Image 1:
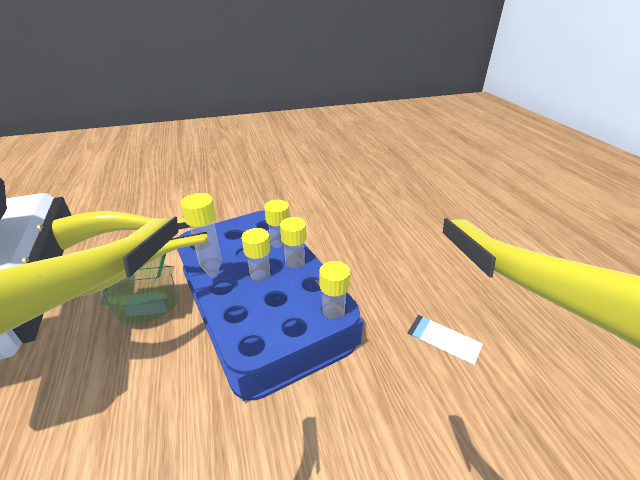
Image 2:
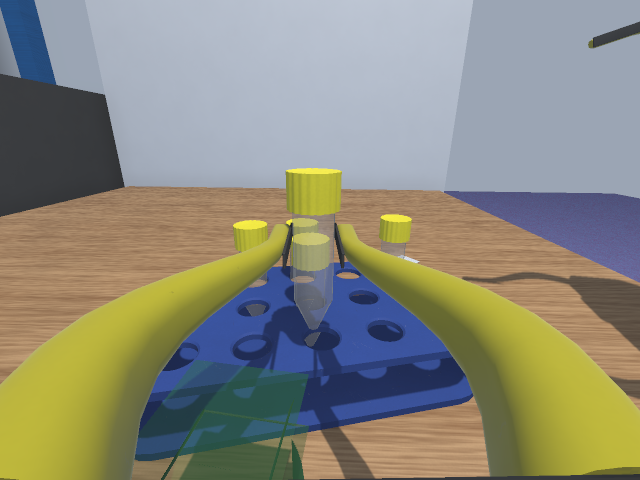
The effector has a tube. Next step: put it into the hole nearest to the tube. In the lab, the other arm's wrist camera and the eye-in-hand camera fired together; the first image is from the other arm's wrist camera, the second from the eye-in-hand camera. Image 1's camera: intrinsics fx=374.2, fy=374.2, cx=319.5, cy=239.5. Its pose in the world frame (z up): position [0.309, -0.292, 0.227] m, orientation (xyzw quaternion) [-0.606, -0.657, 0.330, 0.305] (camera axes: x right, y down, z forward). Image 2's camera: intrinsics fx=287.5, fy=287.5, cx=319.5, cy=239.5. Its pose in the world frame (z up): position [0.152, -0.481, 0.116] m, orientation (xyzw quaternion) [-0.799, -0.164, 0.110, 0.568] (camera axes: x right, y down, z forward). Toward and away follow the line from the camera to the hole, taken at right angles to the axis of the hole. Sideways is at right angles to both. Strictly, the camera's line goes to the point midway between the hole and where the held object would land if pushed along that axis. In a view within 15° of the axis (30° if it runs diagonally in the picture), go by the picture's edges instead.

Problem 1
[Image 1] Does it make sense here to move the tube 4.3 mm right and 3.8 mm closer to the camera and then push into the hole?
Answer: Yes. It's already straight, so go ahead.
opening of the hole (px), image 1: (222, 286)
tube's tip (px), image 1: (213, 276)
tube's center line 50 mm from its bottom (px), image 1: (201, 219)
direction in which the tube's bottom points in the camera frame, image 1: [0.00, 0.80, 0.60]
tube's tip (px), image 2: (313, 326)
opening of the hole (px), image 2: (321, 336)
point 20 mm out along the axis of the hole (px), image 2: (322, 297)
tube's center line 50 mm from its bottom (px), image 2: (313, 211)
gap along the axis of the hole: 8.2 mm
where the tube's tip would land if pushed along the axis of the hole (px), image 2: (313, 343)
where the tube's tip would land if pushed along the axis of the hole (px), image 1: (215, 284)
